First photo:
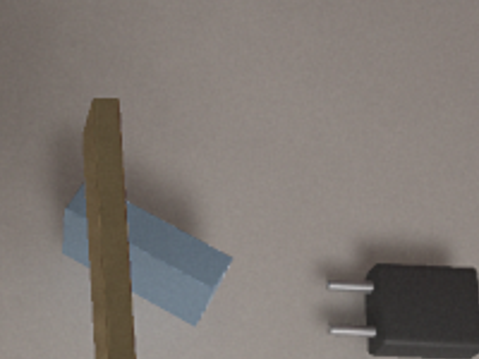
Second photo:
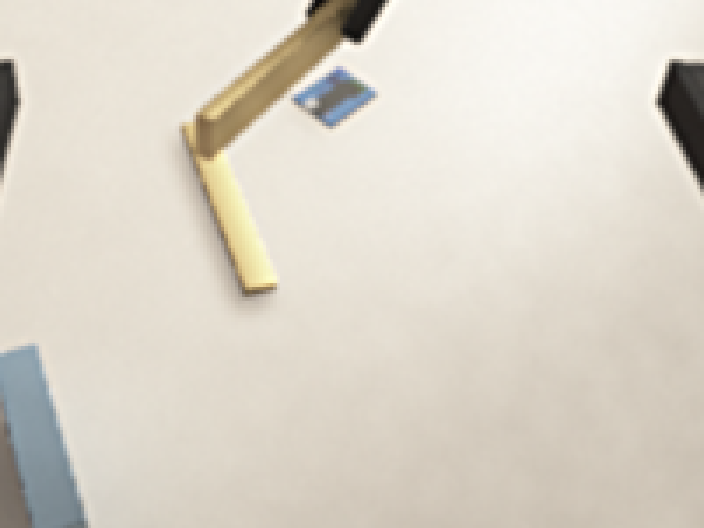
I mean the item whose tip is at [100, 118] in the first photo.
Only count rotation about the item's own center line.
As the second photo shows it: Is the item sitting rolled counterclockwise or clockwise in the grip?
Counterclockwise
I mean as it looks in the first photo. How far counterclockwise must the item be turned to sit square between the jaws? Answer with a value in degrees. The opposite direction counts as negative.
+6
